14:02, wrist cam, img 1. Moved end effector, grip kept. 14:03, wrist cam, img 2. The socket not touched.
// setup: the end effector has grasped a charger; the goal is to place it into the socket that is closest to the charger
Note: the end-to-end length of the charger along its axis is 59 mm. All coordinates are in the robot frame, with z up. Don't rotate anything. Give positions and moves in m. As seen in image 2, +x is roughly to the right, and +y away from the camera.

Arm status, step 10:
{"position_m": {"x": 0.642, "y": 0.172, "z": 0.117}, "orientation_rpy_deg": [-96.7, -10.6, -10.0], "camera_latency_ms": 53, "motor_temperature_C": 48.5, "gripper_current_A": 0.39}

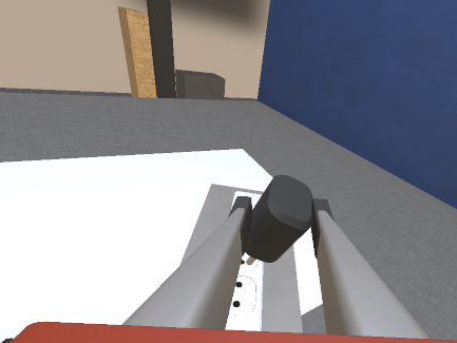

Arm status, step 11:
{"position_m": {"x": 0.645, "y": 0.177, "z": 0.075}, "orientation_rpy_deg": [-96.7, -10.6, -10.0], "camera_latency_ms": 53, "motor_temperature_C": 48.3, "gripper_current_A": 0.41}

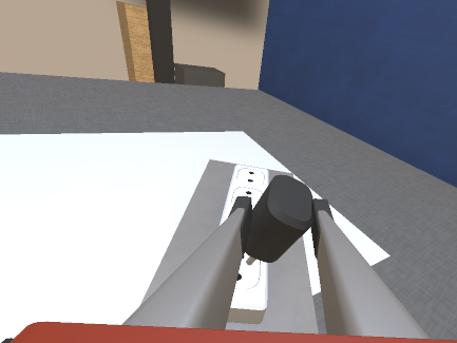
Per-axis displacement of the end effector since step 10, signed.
{"x": 0.003, "y": 0.005, "z": -0.042}
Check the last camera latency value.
53 ms
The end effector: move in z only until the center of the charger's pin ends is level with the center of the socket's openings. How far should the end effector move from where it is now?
{"x": 0.000, "y": 0.000, "z": -0.017}
